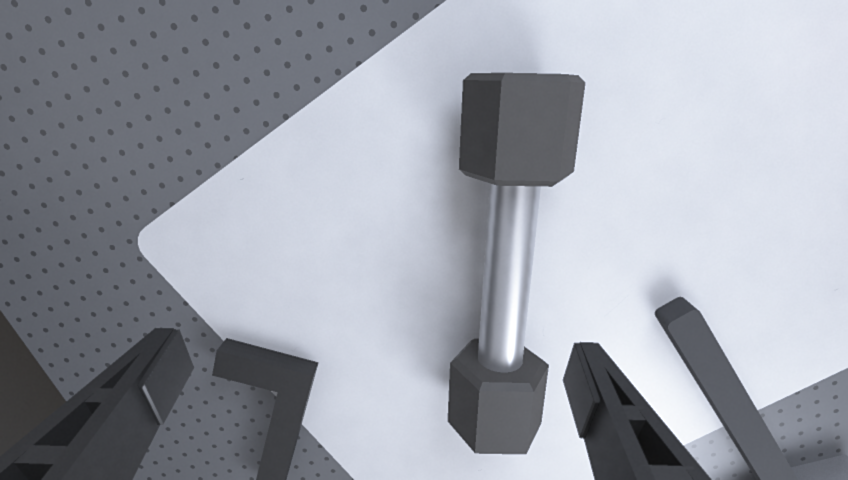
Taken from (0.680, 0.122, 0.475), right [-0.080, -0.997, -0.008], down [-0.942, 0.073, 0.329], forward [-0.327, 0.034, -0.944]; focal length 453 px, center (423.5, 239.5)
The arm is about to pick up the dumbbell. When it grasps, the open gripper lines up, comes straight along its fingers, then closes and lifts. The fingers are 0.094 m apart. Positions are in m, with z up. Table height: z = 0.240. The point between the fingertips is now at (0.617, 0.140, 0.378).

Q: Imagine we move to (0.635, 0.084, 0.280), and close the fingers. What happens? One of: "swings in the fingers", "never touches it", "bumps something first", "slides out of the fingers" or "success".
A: slides out of the fingers
